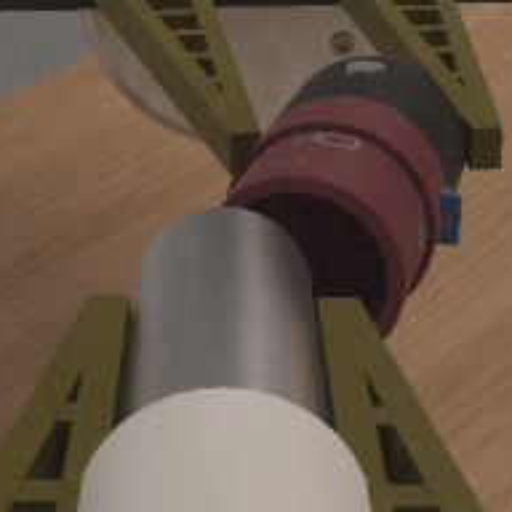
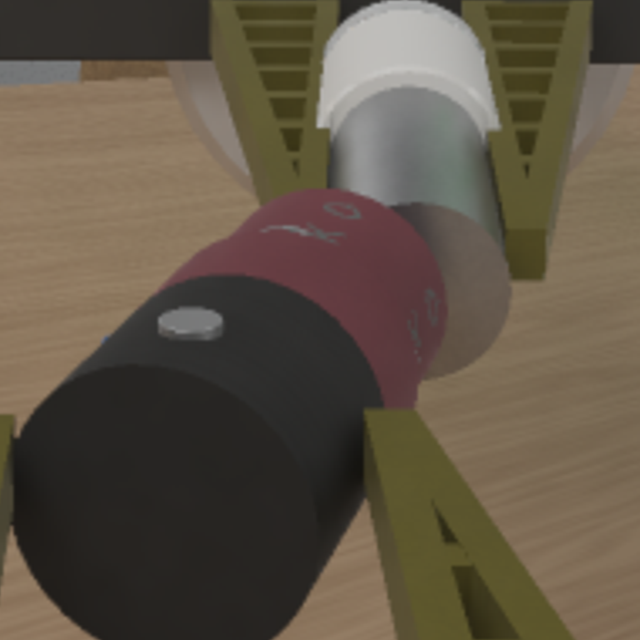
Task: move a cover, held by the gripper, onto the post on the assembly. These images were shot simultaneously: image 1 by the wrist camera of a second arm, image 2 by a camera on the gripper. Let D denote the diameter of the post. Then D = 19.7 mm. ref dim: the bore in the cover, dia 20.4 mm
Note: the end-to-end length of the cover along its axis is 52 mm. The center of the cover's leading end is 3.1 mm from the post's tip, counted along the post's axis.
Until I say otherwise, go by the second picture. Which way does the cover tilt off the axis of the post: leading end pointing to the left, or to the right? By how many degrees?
right, 14°

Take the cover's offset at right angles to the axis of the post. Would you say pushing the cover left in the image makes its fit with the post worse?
Yes

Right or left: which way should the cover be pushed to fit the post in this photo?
It should be pushed to the right.

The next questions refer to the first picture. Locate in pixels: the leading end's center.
(298, 277)

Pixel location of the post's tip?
(222, 289)

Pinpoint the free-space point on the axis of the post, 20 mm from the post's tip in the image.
(222, 226)

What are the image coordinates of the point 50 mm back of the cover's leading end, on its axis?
(370, 150)

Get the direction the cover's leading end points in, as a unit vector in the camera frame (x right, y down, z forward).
[-0.28, 0.28, -0.92]

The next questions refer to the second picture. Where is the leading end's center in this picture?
(332, 299)

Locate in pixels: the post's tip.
(415, 292)

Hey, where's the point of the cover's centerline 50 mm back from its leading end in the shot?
(167, 507)

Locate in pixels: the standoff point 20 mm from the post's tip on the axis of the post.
(420, 364)

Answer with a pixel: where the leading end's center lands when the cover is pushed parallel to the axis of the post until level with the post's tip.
(332, 289)

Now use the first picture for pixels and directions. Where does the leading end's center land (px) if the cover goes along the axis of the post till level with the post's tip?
(299, 288)
